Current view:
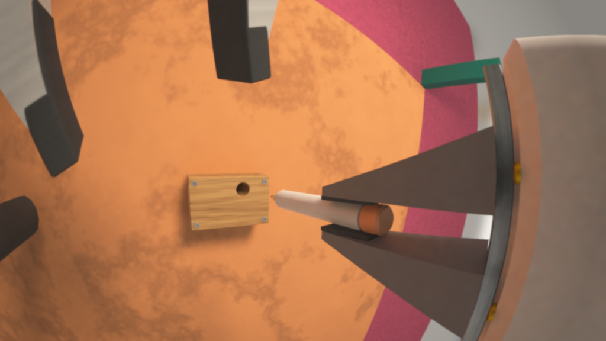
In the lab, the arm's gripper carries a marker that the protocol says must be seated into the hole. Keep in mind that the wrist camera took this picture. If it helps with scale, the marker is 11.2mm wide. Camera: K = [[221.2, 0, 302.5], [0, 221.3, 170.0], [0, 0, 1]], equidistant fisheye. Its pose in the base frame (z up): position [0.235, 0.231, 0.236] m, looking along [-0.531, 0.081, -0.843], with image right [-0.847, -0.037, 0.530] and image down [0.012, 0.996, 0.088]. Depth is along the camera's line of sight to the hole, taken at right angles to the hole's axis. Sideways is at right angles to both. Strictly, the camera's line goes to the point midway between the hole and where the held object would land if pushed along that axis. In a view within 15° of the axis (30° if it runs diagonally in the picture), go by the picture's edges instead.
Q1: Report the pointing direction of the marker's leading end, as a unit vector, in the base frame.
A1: [0.03, 0.09, -1.00]
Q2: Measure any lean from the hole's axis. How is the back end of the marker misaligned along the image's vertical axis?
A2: Tilted up
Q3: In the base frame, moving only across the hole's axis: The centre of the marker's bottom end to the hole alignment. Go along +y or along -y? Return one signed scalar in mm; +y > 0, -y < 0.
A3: 7
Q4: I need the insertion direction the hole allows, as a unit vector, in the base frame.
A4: [0.00, 0.00, -1.00]
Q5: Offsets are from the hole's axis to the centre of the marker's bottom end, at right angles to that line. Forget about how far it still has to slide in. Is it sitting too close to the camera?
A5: Yes
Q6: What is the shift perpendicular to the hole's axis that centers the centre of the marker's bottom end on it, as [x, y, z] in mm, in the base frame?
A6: [-0.4, 6.9, 0.0]
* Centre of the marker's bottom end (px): [271, 196]
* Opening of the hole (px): [243, 189]
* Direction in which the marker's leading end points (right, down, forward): [-0.55, 0.00, 0.83]
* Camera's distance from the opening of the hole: 21.5 cm
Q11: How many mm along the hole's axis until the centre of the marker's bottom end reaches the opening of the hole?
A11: Unclear from this far: about 61 to 84 mm. A closer look would settle it.
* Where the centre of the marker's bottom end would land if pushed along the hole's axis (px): [242, 182]
